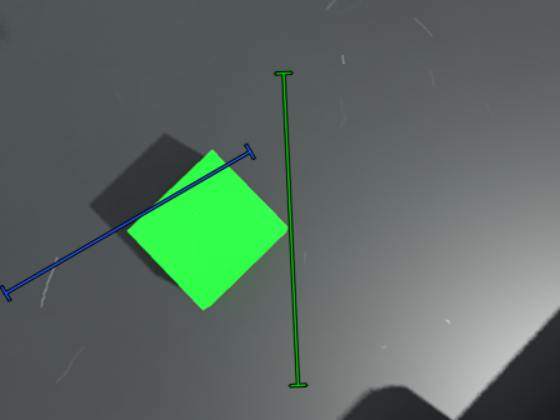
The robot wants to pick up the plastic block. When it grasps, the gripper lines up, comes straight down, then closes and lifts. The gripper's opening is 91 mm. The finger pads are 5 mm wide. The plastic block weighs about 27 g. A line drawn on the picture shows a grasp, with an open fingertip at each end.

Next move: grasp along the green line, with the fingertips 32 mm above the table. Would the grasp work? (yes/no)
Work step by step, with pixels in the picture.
Open fingertips: [283, 73] and [298, 385]
Way in: clear.
Between the pads: nothing. They close 6 mm short of it.
Answer: no
